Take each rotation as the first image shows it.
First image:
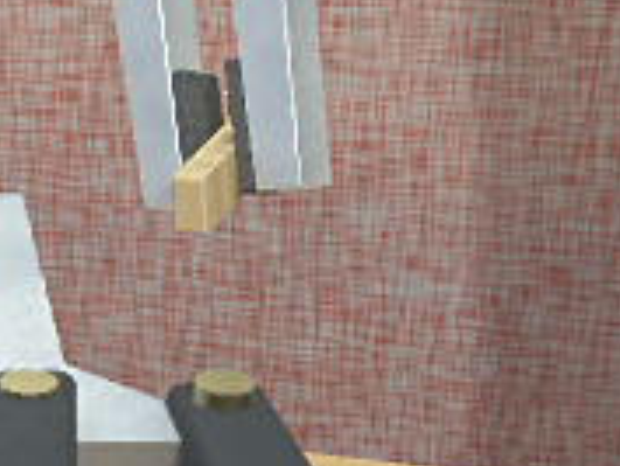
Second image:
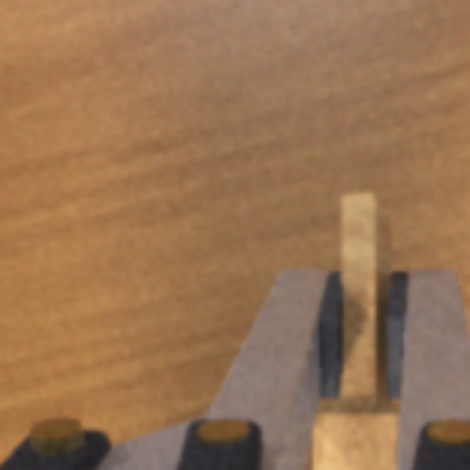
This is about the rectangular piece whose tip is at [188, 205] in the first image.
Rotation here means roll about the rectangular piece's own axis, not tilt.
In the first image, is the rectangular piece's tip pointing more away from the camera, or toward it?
Toward
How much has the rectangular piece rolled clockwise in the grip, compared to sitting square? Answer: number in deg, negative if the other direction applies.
14
